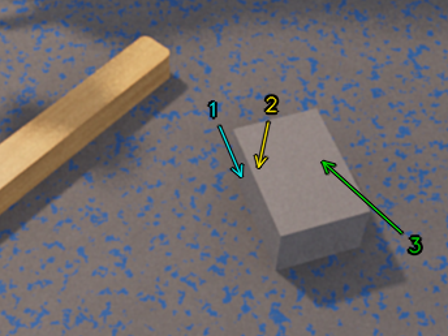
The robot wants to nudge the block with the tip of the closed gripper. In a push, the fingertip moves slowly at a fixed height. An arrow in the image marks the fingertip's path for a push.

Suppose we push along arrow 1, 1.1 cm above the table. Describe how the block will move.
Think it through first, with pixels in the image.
The push goes from (219, 126) to (241, 176).
In the image, it goes mostly down.
The center of mass is at (296, 188). Projected to the push's height, it's at (295, 196).
The push's line passes left of the center of mass.
Pushing down, left of the center of mass, turns it counterclockwise.
Answer: It slides, and turns counterclockwise by about 15° (seen from above).
